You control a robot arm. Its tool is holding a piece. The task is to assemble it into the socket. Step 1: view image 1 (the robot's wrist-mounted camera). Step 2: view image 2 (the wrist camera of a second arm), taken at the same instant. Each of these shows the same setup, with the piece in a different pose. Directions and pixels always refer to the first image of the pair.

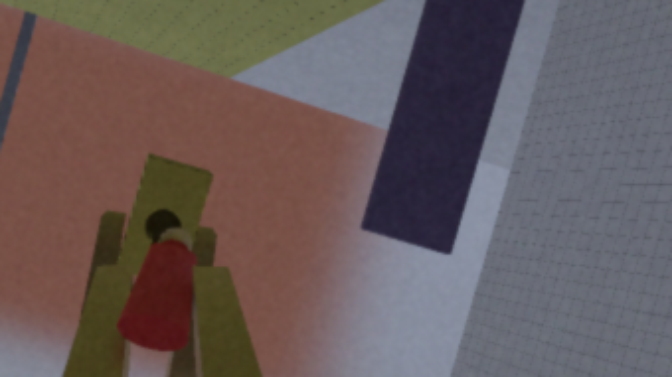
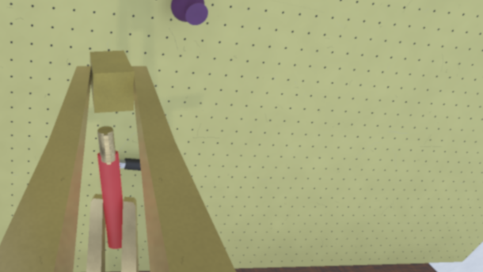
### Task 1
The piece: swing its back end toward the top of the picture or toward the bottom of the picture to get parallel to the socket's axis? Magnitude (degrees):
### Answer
Up, 1°
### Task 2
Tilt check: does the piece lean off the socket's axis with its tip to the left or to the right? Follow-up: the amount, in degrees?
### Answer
Right, 5°
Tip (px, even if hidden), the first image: [175, 243]
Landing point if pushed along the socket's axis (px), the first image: [173, 233]

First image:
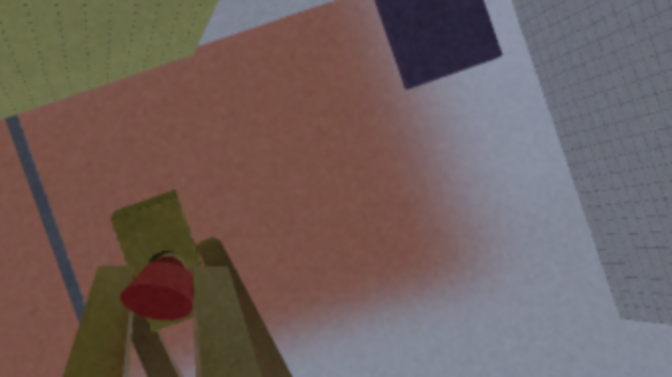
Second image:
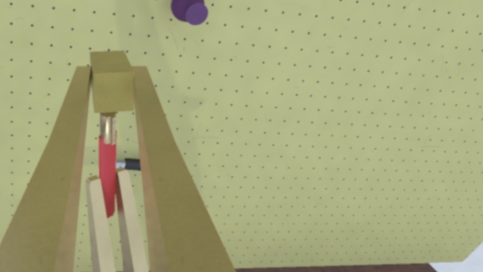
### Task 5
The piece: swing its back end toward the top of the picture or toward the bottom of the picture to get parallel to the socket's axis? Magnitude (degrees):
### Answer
Down, 7°
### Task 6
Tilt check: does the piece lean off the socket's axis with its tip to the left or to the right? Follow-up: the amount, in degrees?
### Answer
Right, 2°
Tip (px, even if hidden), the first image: [169, 269]
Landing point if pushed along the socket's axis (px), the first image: [169, 263]

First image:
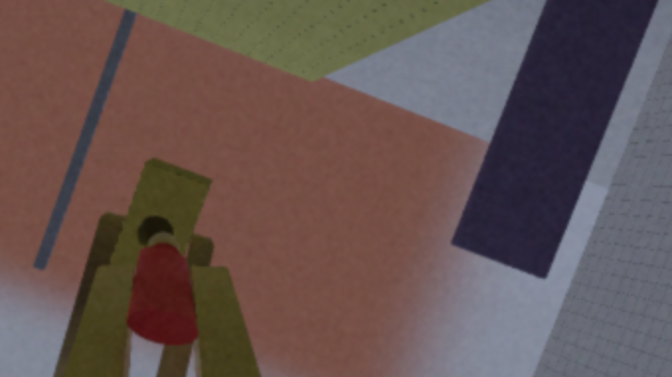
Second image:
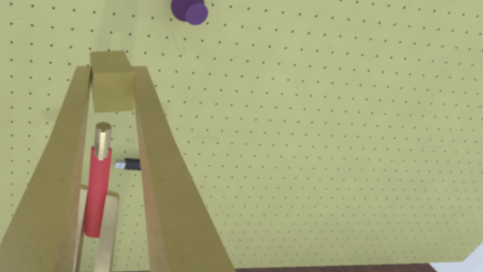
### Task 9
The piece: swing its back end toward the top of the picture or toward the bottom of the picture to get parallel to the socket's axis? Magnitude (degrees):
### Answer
Down, 1°
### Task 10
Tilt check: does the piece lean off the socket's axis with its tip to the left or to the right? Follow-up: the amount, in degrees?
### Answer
Left, 6°
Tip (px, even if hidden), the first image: [163, 248]
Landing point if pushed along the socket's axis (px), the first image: [169, 238]
